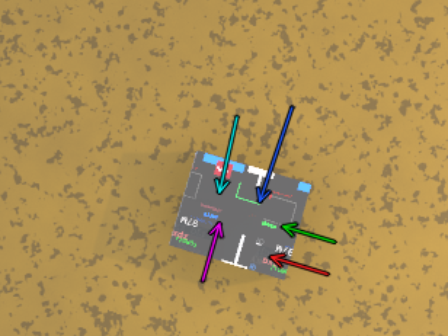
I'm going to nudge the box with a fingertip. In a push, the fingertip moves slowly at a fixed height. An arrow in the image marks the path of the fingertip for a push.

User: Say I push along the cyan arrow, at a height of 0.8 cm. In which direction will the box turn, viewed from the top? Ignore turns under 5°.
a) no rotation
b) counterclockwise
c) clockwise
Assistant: b
